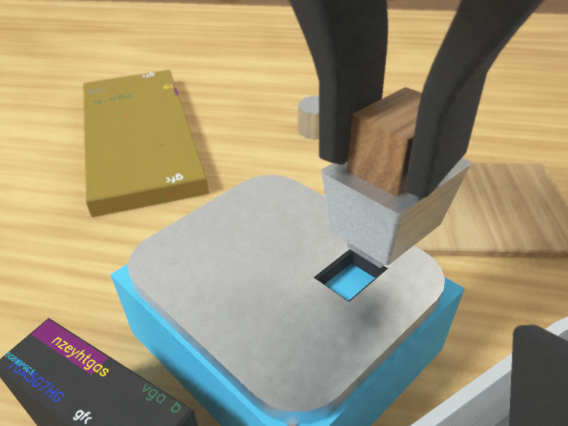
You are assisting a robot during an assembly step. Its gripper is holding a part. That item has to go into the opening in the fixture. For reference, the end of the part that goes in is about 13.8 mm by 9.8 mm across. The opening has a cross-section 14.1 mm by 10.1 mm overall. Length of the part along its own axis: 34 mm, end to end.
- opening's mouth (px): (350, 272)
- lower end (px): (381, 244)
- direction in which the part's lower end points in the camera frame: [0.04, 0.73, 0.68]
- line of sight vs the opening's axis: 44°
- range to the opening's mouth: 12.7 cm
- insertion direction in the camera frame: [0.05, 0.71, 0.70]
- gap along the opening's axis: 10.6 mm
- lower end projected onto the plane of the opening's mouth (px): (376, 275)

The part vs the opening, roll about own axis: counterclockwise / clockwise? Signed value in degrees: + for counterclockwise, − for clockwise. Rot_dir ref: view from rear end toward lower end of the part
-2

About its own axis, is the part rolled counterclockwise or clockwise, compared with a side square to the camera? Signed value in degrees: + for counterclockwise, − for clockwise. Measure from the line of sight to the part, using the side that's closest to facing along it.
-31

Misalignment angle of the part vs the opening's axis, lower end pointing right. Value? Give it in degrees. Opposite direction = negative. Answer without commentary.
0

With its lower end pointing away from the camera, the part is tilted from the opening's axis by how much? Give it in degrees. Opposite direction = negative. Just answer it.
-1

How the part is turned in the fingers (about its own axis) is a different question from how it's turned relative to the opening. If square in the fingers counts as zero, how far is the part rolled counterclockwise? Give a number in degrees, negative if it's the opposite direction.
-8
